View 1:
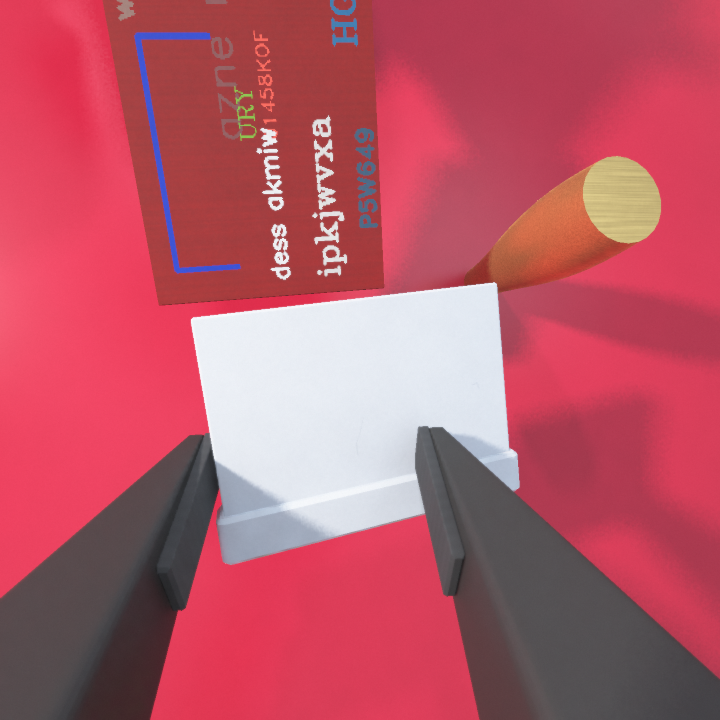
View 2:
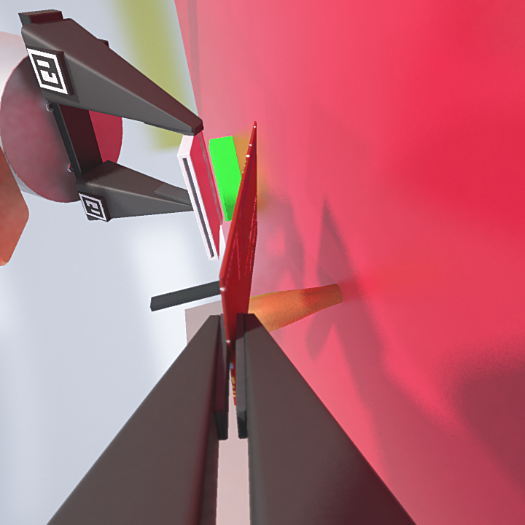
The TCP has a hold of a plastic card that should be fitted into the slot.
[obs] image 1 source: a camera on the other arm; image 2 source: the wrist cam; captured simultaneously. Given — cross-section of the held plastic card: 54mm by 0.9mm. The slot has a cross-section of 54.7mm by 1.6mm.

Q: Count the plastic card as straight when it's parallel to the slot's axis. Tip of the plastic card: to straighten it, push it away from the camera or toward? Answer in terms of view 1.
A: Toward

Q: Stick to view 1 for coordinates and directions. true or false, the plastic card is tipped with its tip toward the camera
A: false

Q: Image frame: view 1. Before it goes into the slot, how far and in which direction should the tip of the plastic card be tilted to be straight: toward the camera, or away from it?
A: 8° toward the camera

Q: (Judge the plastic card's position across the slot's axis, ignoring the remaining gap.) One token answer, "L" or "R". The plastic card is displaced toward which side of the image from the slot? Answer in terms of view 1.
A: L

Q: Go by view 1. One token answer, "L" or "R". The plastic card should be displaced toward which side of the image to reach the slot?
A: R

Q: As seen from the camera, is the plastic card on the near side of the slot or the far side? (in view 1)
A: far

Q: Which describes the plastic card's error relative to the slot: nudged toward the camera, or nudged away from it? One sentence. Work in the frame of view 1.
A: It's nudged away from the camera.

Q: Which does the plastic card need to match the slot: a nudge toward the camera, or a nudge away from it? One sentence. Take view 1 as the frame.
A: It needs a nudge toward the camera.

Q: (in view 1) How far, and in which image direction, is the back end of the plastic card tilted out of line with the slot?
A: 2° to the right

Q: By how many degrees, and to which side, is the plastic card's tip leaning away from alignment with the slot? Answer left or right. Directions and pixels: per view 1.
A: 2 degrees, left

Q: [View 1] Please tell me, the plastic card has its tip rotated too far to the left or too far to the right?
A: Too far to the left.
